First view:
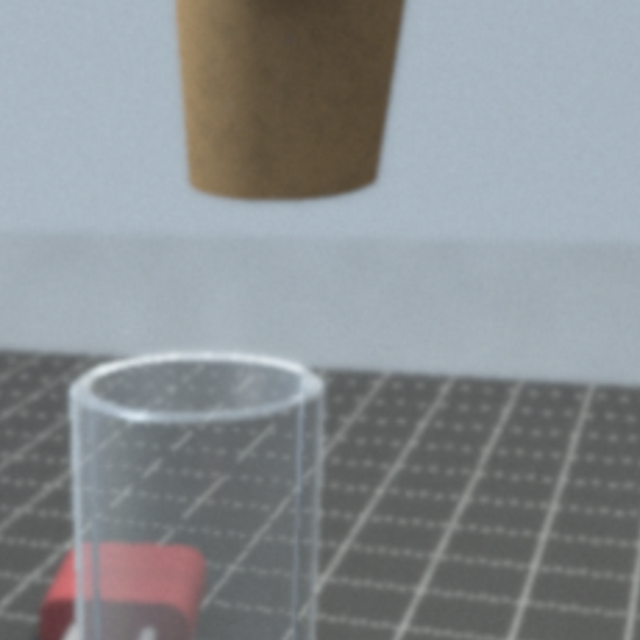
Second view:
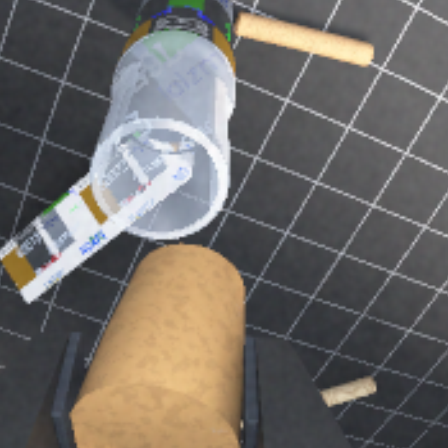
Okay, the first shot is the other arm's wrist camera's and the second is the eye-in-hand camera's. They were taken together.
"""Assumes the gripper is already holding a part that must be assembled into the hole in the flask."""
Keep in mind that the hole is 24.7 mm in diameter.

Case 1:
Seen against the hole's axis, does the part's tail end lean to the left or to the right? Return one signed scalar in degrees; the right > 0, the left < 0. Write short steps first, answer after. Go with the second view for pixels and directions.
Tip at x=188, y=290
30 mm back along its center line: x=159, y=411
If it were straight, that would be at x=180, y=413
The difference has a component of 20.9 px to the left
At about 6.53 px/mm, that's 20.9 / 6.53 = 3.2 mm
Its tail end leans asin(3.2 / 30) = 6° that way, so its tip points to the right
Answer: -6
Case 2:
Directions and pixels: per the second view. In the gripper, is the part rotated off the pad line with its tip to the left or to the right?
right
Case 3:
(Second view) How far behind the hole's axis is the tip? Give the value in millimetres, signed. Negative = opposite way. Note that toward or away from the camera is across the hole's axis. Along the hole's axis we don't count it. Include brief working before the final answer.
The second view: tip at x=188, y=290, hole at x=158, y=182
The first view: tip at x=282, y=178, hole at x=195, y=383
Let g be the gap along the axis, d the offset away from the second view's camera, and s the offset to the right in the second view
s ≈ 8.2 mm
In the second view it looks 18.7 mm out along the axis: 0.51 g + 0.86 d - 0.05 s = 18.7
In the first view it looks 22.9 mm out along the axis: 0.97 g + 0.26 s = 22.9
Solving: g = 21.4 mm, d = 9.5 mm
Answer: 9.5
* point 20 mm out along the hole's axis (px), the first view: x=197, y=206
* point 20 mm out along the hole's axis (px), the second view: x=149, y=239
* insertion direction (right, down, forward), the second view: [0.00, -0.52, 0.85]
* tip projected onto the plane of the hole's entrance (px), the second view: x=193, y=225
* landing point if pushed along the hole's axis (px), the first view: x=276, y=364
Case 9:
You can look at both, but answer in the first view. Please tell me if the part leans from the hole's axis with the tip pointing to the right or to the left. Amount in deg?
0°
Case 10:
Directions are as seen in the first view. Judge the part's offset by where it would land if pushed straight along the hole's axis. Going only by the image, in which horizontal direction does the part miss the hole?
Rightward
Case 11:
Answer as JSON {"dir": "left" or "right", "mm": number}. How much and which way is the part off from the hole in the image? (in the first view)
{"dir": "right", "mm": 9.3}
